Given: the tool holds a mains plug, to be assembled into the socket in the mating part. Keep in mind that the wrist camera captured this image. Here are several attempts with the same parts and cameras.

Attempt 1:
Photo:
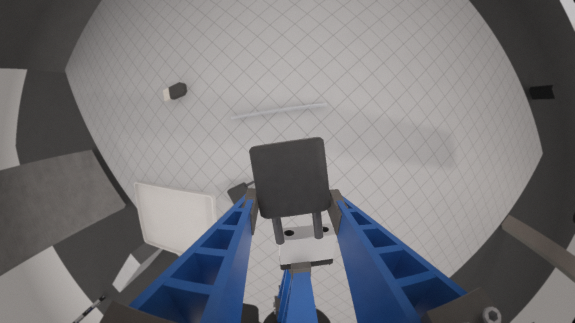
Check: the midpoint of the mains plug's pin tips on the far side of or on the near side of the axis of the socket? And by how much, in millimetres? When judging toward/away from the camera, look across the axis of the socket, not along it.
near side, 10 mm

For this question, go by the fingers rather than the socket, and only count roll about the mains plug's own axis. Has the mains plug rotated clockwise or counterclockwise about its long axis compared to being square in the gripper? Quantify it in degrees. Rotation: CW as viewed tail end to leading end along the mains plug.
clockwise, 1°

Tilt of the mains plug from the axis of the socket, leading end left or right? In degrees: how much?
right, 7°

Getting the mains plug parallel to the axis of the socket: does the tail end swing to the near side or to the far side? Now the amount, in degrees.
near side, 8°
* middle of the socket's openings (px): x=306, y=231
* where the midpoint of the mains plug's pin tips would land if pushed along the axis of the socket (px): x=299, y=243
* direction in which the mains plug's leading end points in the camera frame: [0.15, 0.98, 0.12]

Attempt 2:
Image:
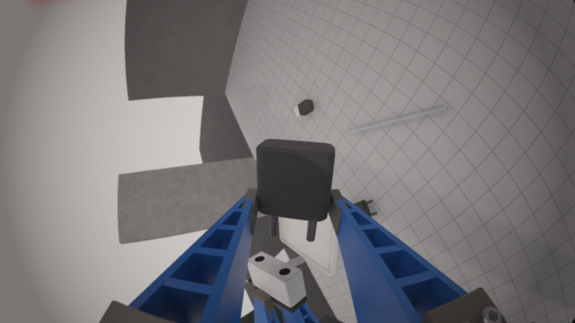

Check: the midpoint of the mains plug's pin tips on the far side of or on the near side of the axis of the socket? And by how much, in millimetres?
far side, 7 mm

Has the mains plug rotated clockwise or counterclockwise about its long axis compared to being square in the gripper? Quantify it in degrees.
clockwise, 13°

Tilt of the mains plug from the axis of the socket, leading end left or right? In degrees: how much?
left, 10°

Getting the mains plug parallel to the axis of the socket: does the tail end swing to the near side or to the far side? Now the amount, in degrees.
far side, 13°
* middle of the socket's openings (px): x=271, y=265
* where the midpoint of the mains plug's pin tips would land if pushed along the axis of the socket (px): x=294, y=252
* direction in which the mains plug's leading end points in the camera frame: [-0.02, 0.94, 0.33]

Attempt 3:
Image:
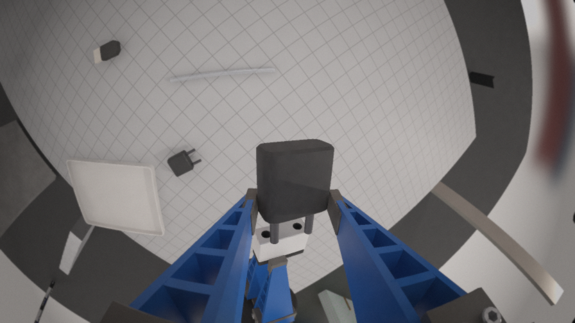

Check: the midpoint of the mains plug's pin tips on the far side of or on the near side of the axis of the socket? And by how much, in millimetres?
near side, 8 mm

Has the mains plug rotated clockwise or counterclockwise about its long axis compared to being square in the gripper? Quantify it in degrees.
counterclockwise, 24°

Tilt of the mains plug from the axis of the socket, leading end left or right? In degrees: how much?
right, 7°

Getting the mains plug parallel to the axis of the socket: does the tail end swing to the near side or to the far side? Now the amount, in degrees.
near side, 9°
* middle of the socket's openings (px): x=282, y=230
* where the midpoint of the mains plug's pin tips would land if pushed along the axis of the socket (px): x=290, y=243
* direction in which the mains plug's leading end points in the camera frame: [-0.02, 0.94, 0.33]

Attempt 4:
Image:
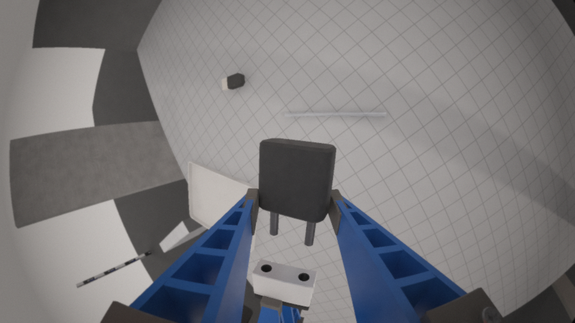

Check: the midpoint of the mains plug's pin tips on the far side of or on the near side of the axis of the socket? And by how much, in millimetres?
far side, 12 mm

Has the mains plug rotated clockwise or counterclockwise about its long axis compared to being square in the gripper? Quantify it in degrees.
clockwise, 26°

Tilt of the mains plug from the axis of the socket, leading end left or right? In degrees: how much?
left, 1°

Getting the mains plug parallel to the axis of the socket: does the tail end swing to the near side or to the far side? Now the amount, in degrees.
near side, 5°
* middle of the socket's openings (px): x=284, y=272
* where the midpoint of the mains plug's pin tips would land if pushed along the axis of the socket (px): x=289, y=256
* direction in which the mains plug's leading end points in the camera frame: [-0.05, 0.97, 0.23]

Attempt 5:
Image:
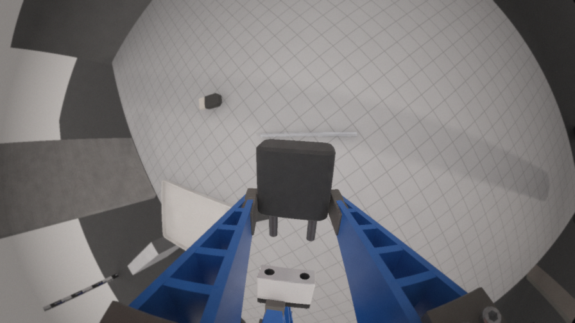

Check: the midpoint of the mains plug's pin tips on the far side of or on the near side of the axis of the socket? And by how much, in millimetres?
far side, 6 mm

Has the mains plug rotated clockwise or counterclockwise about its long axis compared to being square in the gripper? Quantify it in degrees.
clockwise, 10°

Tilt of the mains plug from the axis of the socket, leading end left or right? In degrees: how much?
right, 2°

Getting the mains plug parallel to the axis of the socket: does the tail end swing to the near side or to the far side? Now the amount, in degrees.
far side, 7°
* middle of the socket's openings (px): x=287, y=274
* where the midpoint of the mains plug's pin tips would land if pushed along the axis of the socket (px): x=288, y=267
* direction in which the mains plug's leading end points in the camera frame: [-0.02, 0.94, 0.33]

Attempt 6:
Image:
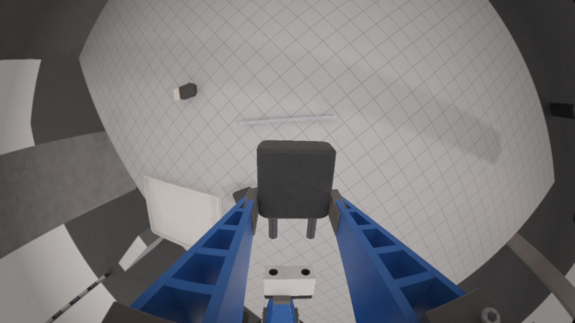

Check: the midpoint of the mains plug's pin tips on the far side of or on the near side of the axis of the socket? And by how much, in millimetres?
0 mm

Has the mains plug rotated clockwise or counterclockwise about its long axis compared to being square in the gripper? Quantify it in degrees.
0°

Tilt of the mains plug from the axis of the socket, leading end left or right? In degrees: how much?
0°

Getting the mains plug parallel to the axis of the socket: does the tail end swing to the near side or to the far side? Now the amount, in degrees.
0°
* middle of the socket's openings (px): x=289, y=272
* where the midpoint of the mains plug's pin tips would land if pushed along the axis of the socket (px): x=289, y=272
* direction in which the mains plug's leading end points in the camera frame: [-0.02, 0.94, 0.33]

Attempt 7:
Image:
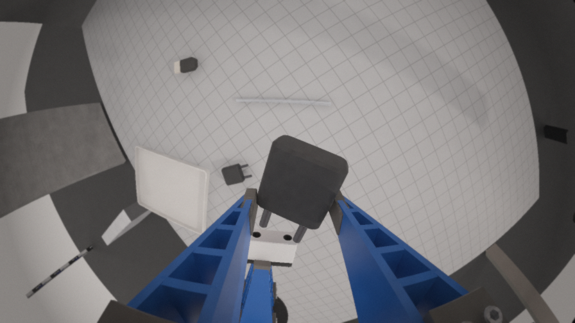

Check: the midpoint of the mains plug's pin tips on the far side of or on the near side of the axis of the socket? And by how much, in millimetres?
near side, 12 mm

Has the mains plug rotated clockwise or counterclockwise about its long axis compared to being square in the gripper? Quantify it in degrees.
clockwise, 18°

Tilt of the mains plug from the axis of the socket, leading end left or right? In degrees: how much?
left, 9°

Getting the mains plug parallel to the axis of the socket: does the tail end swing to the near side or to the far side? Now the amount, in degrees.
far side, 4°
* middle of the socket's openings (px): x=272, y=236
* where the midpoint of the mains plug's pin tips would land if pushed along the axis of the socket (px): x=276, y=251
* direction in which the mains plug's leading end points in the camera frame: [-0.29, 0.86, 0.43]

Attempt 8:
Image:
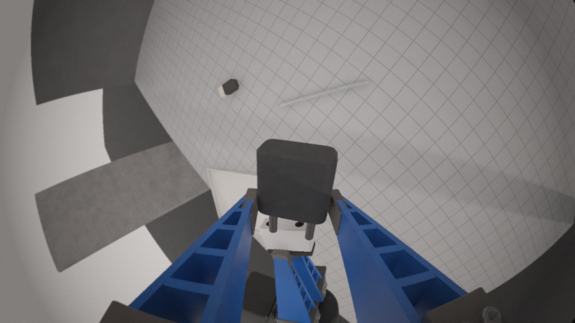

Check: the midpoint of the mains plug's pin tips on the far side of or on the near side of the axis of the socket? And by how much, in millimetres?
near side, 18 mm

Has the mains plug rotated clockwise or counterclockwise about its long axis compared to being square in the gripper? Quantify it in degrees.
clockwise, 15°

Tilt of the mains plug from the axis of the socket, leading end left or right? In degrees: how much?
left, 14°

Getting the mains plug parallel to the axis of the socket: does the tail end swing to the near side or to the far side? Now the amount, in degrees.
far side, 8°
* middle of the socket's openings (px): x=284, y=223
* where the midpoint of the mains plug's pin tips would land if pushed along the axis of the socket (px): x=292, y=241
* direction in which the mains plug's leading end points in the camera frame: [-0.04, 0.90, 0.44]
